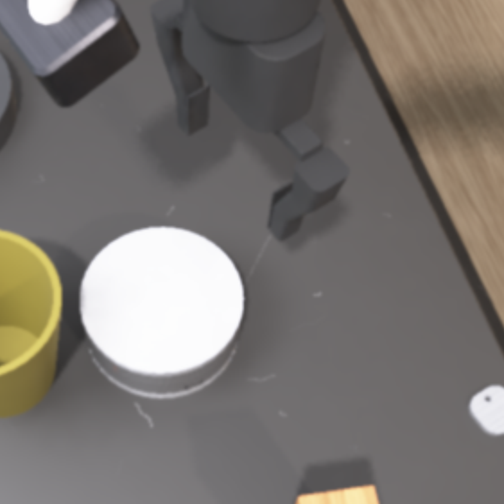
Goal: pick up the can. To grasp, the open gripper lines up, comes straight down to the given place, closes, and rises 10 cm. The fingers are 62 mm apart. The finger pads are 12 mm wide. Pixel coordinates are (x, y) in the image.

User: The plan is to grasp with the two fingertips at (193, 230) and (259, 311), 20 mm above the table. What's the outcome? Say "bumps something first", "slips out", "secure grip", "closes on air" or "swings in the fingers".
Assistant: slips out
